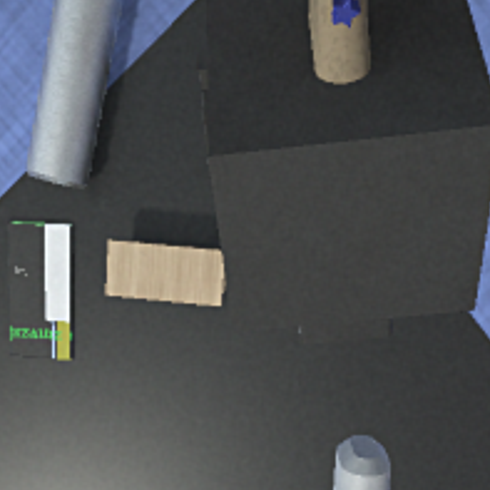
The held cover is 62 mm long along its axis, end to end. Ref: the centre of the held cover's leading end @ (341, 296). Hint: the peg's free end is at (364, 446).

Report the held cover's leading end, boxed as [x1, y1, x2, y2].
[293, 249, 393, 346]
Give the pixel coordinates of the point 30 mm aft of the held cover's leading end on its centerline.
(339, 77)
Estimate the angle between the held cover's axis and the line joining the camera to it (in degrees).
45°
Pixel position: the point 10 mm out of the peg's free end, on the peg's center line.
(370, 379)
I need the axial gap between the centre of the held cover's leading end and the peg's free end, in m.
0.0211 m
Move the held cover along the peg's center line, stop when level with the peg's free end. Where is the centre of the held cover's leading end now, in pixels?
(330, 445)
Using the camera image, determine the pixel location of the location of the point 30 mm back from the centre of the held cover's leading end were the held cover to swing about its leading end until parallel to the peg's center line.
(359, 30)
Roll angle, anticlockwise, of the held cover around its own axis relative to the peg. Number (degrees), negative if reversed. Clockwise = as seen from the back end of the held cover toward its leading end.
-1
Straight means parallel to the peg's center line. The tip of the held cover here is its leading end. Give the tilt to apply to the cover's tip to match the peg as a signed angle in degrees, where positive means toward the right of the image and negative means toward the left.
-3°
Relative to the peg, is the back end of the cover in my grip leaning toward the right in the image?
No
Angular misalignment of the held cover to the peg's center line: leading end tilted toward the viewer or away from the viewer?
away
